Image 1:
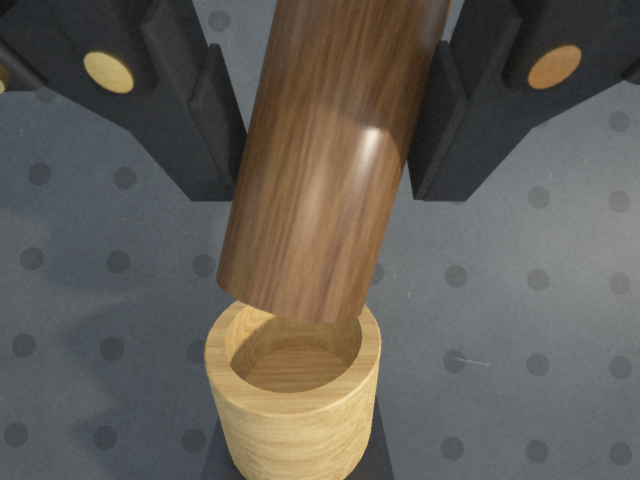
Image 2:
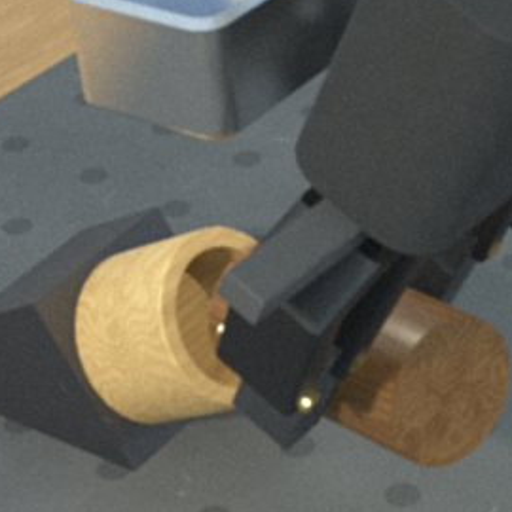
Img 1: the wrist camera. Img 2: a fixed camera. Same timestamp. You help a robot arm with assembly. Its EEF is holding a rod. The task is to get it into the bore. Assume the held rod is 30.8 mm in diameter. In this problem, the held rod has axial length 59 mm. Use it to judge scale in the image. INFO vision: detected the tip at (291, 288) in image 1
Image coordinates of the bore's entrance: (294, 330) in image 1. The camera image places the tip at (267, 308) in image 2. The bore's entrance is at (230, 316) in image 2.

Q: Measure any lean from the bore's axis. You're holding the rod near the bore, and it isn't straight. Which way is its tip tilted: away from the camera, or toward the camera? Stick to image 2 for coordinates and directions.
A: away
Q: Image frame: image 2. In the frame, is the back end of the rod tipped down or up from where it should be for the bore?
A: down
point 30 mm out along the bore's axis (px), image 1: (286, 208)
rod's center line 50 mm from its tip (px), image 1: (354, 41)
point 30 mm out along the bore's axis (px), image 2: (325, 294)
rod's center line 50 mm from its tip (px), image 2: (419, 378)
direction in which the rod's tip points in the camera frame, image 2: [-0.63, -0.37, 0.69]
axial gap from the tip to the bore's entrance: 12.0 mm
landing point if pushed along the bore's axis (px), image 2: (231, 317)
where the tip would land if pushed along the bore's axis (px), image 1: (294, 330)
